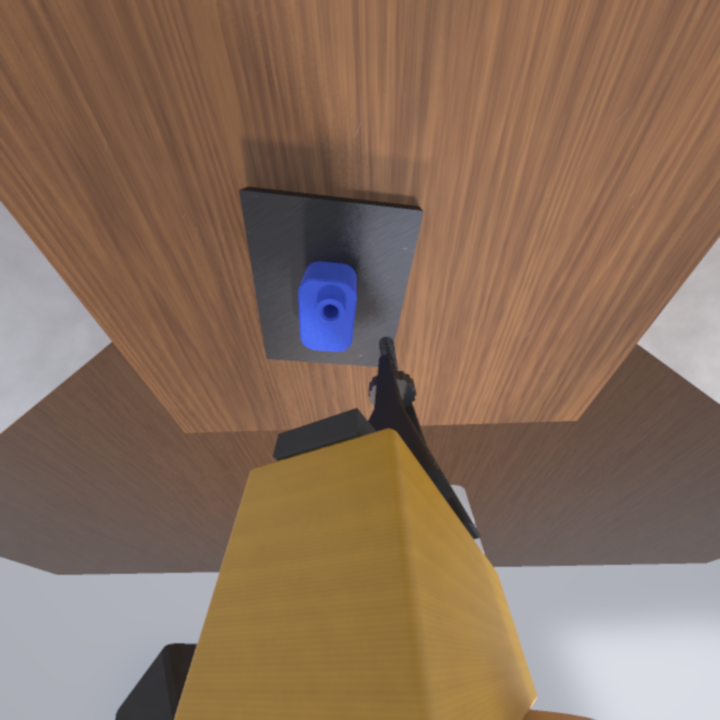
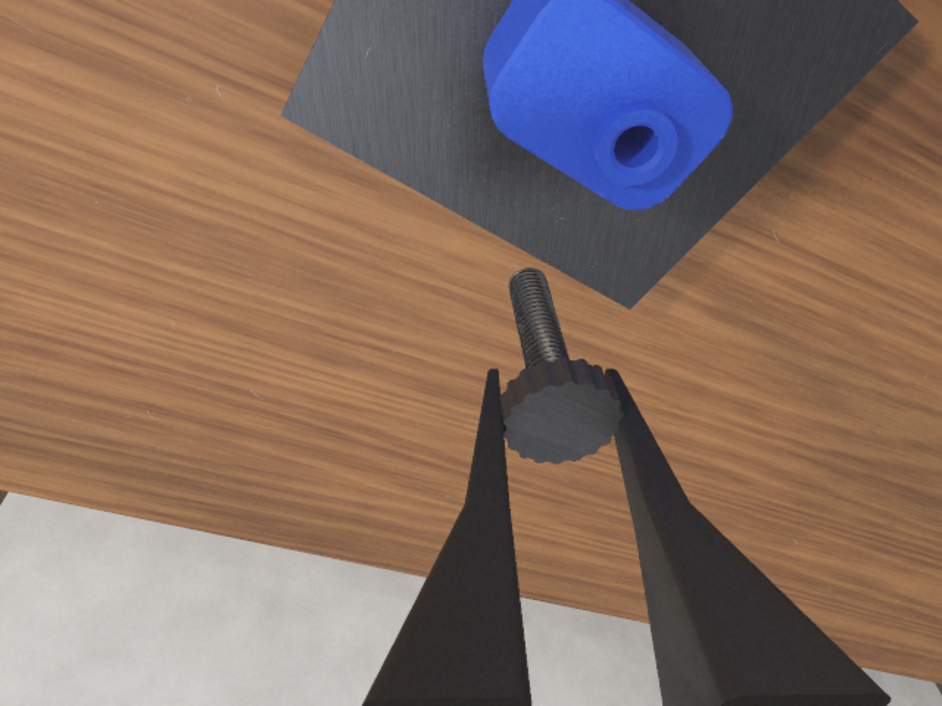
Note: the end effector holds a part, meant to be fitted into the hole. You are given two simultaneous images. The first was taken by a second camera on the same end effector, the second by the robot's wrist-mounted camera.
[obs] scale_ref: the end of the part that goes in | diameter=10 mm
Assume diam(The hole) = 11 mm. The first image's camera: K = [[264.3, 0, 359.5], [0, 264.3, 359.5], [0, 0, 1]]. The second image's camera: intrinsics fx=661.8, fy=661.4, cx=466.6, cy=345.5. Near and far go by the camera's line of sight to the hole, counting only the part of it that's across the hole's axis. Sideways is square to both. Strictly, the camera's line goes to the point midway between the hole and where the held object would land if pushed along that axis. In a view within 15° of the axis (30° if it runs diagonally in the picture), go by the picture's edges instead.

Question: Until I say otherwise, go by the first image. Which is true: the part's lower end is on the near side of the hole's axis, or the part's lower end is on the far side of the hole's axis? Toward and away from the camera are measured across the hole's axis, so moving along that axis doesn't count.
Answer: far side
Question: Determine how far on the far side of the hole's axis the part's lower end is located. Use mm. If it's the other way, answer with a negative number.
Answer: 11.8
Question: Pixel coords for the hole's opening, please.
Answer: [330, 312]
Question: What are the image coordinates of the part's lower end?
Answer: [386, 342]
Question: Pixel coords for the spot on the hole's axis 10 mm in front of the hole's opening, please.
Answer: [329, 320]
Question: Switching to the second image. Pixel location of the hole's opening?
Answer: [637, 149]
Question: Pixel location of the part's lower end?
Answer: [527, 283]
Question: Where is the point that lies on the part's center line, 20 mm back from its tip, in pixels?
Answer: [540, 333]
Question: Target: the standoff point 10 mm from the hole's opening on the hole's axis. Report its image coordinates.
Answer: [647, 167]
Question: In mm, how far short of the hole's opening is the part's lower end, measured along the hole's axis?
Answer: 17.7 mm
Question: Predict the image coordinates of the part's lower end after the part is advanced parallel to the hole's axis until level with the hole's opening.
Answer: [520, 245]
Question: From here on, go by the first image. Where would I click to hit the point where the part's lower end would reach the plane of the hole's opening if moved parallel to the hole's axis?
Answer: [384, 327]
